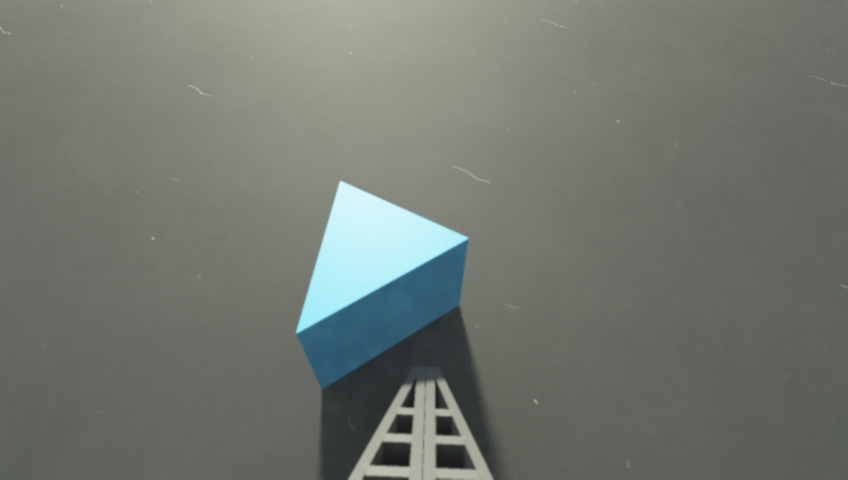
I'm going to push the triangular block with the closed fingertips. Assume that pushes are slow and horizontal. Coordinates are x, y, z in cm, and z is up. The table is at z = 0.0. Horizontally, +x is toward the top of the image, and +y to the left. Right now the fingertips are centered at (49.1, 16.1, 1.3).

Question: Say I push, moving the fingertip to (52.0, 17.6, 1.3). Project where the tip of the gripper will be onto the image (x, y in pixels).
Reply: (385, 305)

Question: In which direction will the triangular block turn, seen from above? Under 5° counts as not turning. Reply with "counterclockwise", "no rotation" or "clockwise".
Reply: no rotation

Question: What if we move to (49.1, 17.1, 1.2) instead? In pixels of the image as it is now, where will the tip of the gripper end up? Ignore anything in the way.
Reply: (395, 382)

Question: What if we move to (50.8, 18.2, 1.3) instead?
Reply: (365, 336)

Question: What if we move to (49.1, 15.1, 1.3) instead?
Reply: (455, 382)
